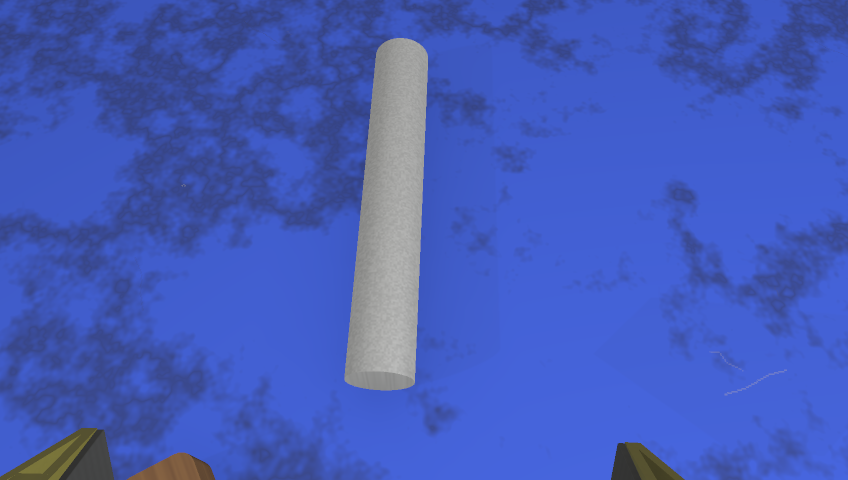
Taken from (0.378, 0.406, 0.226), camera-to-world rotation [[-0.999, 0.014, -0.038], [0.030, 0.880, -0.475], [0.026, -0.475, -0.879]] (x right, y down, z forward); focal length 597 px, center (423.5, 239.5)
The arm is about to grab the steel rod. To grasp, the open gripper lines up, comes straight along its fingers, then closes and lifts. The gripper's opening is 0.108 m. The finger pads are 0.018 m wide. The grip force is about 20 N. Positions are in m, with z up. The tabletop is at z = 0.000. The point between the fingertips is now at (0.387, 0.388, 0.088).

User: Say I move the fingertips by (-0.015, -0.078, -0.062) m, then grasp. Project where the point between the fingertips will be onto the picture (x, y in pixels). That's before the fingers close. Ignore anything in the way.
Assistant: (418, 266)

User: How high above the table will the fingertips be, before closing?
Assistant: 0.026 m

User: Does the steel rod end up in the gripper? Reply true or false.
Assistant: false
